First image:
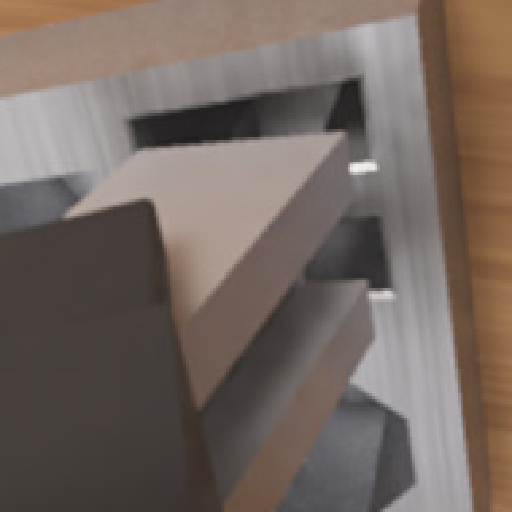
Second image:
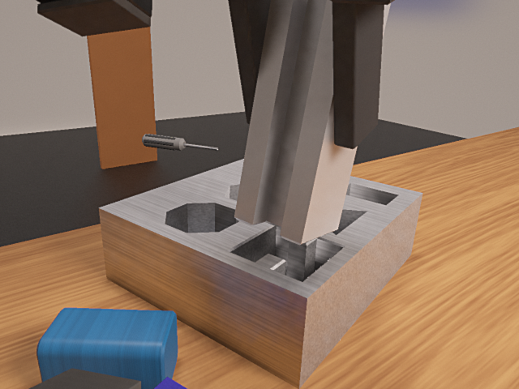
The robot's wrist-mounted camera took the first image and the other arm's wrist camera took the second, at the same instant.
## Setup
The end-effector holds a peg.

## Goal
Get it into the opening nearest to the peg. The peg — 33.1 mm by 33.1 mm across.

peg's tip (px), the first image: (259, 239)
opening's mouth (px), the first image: (259, 207)
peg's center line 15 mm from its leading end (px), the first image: (220, 285)
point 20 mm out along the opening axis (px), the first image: (234, 267)
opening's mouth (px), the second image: (287, 248)
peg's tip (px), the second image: (286, 225)
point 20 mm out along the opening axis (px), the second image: (290, 207)
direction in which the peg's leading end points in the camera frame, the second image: [-0.17, 0.95, 0.24]
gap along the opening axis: 12.0 mm
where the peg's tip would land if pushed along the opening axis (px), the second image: (285, 250)
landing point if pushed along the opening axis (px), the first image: (273, 204)

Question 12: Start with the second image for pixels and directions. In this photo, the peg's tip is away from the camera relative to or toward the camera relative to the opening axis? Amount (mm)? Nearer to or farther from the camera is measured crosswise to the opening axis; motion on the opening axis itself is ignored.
toward, 2.1 mm

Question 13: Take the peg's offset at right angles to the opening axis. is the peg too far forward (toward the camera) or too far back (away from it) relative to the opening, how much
too far forward, 2.1 mm

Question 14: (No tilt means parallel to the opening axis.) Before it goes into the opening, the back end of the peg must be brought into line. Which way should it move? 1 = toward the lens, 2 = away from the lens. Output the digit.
1

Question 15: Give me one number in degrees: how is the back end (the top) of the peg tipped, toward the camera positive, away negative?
-8°

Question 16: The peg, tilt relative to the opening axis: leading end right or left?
left

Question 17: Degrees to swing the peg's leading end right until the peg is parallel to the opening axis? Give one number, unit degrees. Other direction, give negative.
7
